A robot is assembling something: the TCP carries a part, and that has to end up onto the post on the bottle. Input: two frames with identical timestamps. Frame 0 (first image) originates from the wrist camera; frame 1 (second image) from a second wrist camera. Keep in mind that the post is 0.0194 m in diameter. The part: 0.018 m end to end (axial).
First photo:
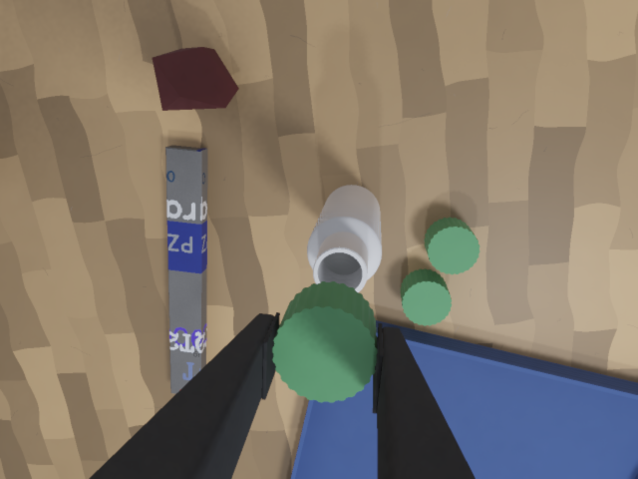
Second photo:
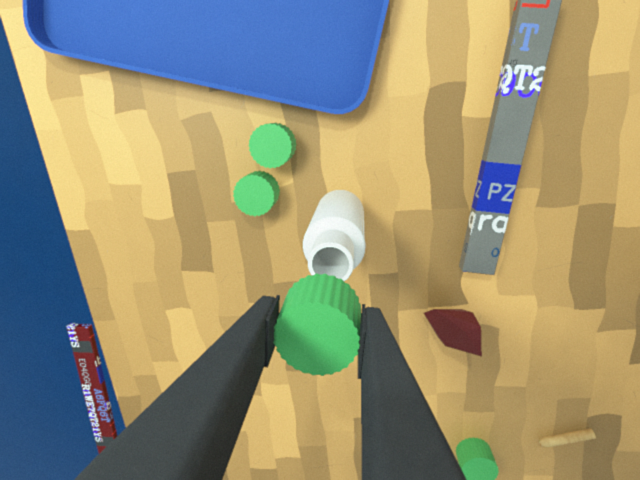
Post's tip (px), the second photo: [330, 264]
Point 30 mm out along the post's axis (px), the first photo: [332, 311]
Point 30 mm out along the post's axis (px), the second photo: [324, 296]
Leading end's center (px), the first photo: [329, 324]
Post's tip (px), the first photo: [339, 273]
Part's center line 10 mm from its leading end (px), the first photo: [326, 341]
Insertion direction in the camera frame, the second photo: [0.11, -0.30, 0.95]
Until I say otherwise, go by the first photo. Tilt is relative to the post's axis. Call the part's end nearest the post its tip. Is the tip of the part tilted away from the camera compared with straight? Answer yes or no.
yes
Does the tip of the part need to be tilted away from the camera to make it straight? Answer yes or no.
no
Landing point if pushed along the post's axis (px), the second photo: [330, 264]
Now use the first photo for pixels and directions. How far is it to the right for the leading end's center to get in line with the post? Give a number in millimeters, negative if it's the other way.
0.1
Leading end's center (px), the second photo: [322, 307]
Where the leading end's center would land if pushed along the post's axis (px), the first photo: [339, 273]
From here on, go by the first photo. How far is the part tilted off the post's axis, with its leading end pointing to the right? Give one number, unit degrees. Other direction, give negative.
-0.5
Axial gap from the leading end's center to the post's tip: 38.1 mm
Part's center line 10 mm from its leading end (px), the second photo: [318, 325]
